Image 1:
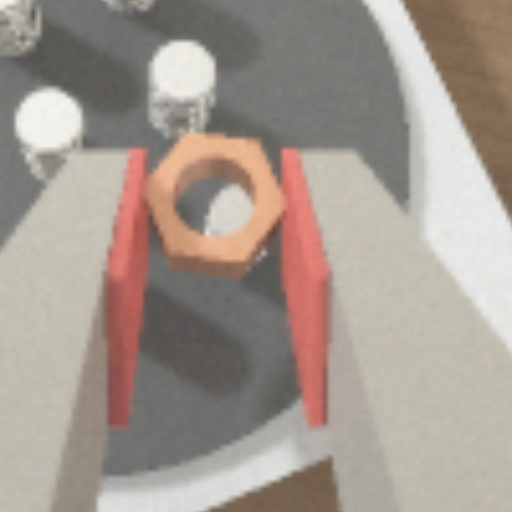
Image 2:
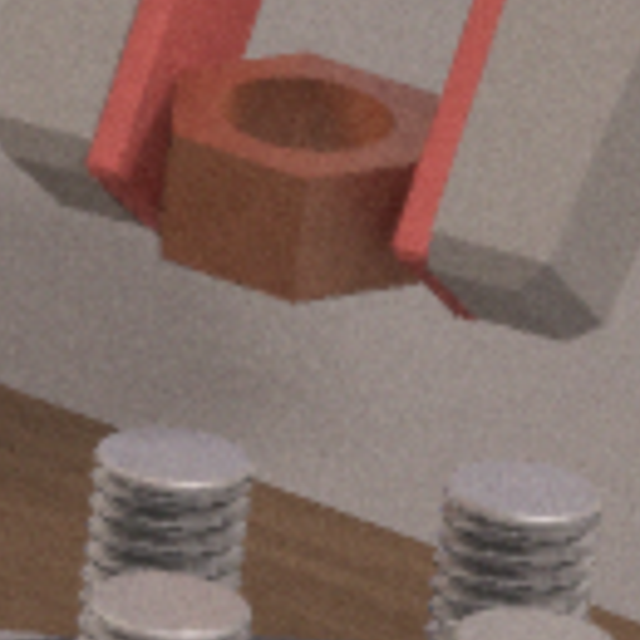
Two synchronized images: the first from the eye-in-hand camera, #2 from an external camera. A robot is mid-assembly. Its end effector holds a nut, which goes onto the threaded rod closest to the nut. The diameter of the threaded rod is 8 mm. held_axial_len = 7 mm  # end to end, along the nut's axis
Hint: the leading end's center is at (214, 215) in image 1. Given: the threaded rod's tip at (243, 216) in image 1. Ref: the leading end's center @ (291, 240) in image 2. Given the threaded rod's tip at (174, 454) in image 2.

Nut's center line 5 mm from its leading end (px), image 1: (214, 201)
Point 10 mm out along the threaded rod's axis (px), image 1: (249, 197)
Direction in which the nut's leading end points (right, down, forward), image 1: [0.00, 0.45, 0.89]
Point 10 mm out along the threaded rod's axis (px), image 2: (195, 263)
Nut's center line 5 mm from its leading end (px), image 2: (302, 147)
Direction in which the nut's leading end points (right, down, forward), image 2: [-0.06, 0.89, 0.45]
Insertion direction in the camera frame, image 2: [-0.07, 0.93, 0.36]
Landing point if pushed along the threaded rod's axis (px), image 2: (267, 457)
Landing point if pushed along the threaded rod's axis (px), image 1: (209, 236)

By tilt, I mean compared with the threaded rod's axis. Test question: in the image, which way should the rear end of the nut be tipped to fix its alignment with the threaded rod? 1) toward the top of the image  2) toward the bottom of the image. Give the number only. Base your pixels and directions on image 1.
2

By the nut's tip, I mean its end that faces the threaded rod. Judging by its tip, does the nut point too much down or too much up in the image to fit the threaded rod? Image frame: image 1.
down

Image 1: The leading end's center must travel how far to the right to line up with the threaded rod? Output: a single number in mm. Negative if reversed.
3.9

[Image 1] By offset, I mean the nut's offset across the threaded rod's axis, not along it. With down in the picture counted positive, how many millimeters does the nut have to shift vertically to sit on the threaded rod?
-2.4 mm

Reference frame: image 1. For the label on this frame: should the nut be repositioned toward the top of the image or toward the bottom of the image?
Top
